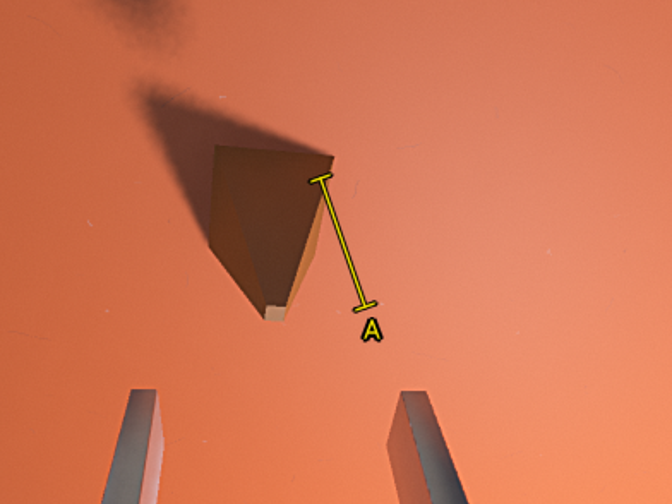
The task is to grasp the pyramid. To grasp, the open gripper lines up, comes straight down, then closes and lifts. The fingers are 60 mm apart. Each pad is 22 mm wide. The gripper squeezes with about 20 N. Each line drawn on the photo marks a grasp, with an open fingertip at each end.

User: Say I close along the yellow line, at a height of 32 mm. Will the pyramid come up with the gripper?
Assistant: No.
